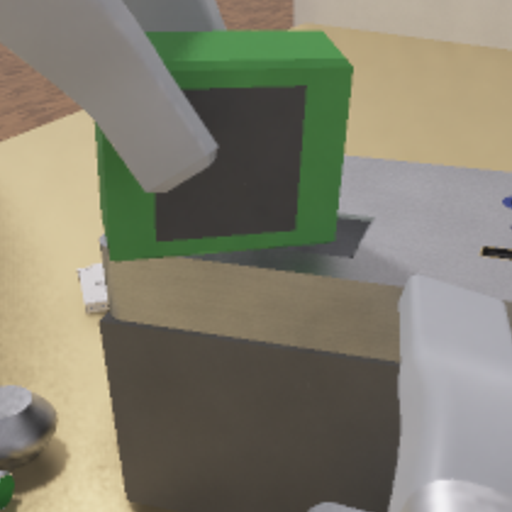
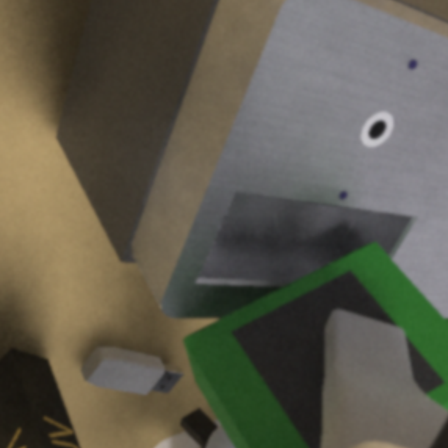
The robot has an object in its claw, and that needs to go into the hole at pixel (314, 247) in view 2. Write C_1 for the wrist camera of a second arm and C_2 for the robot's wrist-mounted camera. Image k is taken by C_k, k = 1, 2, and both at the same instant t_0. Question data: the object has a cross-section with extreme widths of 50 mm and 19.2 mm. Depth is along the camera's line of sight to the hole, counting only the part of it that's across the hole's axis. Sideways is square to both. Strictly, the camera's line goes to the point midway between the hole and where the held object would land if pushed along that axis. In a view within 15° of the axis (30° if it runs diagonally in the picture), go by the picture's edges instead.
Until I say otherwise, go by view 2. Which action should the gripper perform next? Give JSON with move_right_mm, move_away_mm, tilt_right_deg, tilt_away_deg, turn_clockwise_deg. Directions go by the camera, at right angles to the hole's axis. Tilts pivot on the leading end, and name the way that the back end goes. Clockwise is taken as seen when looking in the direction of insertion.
{"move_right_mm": 14.5, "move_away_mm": -5.8, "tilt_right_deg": -1, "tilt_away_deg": -7, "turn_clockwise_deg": 33}
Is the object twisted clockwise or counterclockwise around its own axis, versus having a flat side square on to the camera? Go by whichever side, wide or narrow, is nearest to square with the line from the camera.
Clockwise
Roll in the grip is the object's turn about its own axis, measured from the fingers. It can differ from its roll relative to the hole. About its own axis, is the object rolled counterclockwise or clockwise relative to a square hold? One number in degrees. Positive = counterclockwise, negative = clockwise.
29
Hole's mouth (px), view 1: [257, 223]
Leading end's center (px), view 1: [218, 233]
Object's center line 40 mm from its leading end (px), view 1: [221, 63]
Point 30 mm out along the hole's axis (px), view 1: [252, 103]
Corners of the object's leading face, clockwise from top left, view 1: [108, 222], [306, 208], [326, 243], [116, 261]
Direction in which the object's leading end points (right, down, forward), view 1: [-0.10, 0.81, 0.58]
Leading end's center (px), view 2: [282, 308]
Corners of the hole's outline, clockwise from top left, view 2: [237, 195], [414, 219], [372, 286], [199, 280]
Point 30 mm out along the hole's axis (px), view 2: [386, 335]
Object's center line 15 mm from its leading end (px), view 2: [316, 355]
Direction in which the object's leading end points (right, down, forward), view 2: [-0.52, -0.70, 0.49]
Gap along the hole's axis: 3.9 mm
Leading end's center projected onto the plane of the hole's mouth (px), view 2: [274, 297]
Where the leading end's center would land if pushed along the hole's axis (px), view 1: [219, 248]
